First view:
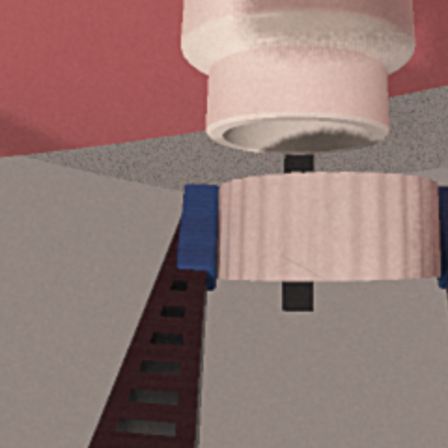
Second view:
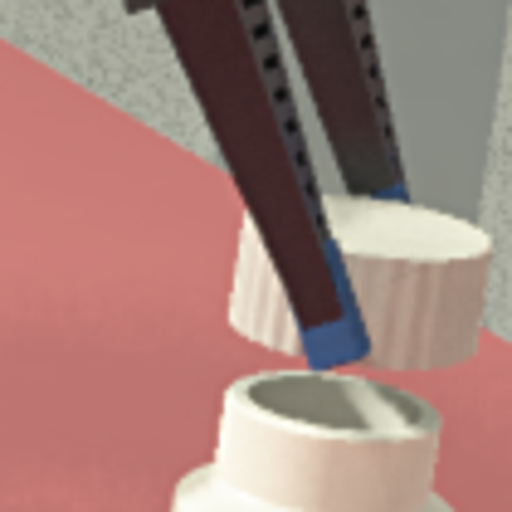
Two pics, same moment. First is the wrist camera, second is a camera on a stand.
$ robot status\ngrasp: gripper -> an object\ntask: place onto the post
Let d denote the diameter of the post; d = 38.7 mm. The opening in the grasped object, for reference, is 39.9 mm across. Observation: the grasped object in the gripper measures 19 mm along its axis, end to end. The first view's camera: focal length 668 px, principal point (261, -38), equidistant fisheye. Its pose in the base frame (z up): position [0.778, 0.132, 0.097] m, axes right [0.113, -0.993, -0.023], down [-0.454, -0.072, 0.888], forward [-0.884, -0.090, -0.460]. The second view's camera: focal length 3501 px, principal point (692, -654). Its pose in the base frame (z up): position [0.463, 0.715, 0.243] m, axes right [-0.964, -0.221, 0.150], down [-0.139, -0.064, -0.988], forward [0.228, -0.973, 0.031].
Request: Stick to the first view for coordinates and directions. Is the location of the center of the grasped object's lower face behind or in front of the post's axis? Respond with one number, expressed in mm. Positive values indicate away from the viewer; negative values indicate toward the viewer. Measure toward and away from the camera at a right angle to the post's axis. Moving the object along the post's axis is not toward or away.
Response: 0.7

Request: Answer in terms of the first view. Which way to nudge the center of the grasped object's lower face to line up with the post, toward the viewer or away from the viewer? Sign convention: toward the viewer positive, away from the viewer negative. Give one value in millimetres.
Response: 0.7

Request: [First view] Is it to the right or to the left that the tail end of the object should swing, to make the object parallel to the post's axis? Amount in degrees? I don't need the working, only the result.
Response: 0°

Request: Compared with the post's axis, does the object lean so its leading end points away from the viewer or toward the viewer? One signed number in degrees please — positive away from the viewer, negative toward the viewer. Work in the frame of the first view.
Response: 0
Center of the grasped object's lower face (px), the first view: (328, 189)
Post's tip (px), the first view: (297, 138)
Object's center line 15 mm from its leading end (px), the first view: (328, 260)
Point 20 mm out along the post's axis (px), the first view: (296, 231)
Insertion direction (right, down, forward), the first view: [0.02, -0.89, 0.46]
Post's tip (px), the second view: (335, 402)
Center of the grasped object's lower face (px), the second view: (353, 332)
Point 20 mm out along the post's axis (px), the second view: (352, 290)
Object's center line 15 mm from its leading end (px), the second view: (365, 250)
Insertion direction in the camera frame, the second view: [-0.15, 0.99, -0.03]
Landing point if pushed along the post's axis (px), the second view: (343, 393)
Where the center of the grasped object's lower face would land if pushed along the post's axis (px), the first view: (328, 138)
